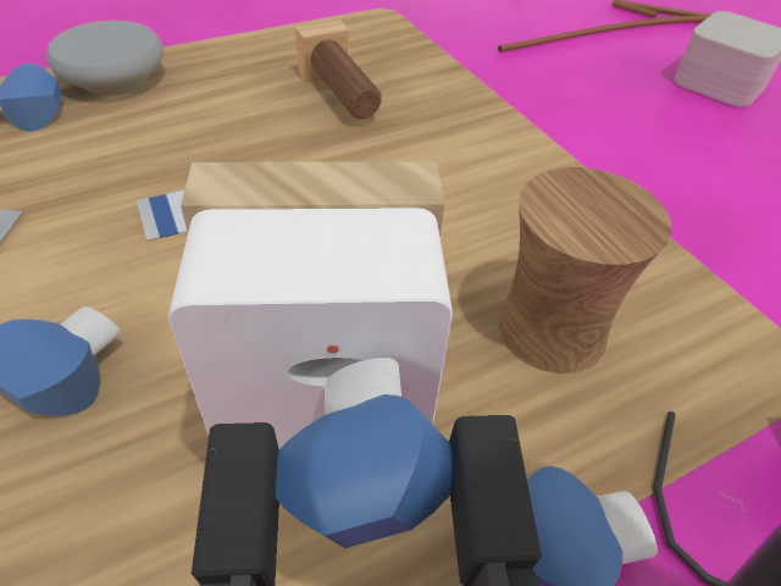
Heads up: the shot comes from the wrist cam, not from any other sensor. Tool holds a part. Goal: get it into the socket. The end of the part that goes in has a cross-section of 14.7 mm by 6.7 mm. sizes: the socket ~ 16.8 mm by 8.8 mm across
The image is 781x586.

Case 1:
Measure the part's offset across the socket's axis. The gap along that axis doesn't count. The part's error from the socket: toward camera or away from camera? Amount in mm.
Toward camera, 1.3 mm.

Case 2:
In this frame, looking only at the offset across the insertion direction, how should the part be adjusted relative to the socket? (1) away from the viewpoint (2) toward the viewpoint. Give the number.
1

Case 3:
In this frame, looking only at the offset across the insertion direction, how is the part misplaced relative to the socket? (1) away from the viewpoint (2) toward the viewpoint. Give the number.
2

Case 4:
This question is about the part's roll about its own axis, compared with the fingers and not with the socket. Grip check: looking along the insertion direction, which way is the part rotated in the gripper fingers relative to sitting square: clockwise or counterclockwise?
Counterclockwise

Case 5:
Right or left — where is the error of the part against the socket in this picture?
Right

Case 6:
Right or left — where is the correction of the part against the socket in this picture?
Left

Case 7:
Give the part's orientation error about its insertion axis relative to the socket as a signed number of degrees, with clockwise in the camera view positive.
-29.7°

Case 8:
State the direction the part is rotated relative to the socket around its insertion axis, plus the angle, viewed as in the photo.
counterclockwise, 29.7°
